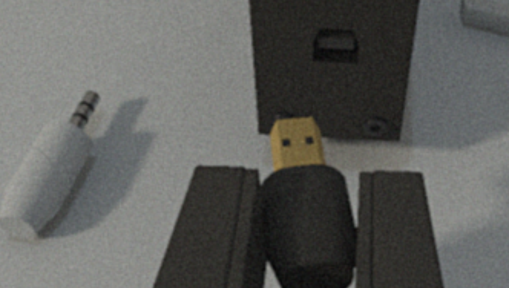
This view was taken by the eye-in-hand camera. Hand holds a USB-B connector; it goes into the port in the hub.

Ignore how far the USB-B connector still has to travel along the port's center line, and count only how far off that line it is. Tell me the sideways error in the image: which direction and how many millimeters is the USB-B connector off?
Left, 5.7 mm
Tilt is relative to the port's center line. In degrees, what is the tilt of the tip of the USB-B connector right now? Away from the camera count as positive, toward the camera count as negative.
+5°
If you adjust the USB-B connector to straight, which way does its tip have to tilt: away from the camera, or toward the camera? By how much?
Toward the camera, 5 degrees
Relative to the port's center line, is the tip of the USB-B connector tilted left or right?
left
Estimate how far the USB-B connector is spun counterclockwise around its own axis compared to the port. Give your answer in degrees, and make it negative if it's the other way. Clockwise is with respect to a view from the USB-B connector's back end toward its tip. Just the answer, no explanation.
2
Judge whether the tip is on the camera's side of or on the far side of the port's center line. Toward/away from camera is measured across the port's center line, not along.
far side
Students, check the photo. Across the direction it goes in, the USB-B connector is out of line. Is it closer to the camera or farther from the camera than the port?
Farther
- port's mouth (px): [335, 46]
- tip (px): [295, 135]
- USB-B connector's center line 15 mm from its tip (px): [305, 201]
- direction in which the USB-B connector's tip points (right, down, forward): [-0.17, -0.69, 0.70]
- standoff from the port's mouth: 22.4 mm
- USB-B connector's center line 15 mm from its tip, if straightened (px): [287, 207]
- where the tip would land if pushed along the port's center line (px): [304, 47]
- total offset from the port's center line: 5.8 mm
